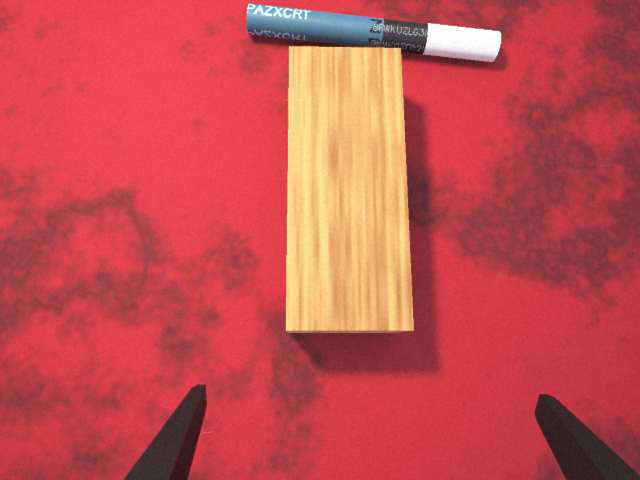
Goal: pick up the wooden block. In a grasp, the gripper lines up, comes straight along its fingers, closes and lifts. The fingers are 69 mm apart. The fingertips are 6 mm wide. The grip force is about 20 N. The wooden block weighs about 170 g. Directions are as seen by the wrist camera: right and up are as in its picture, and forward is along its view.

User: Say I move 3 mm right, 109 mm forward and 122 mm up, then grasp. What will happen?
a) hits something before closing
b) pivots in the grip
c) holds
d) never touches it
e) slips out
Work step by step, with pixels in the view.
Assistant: Open fingertips: (271, 32) and (429, 40)
Their height above the table: 62 mm
Way in: clear.
Between the pads: nothing. They close 38 mm to the side of it.
Answer: d
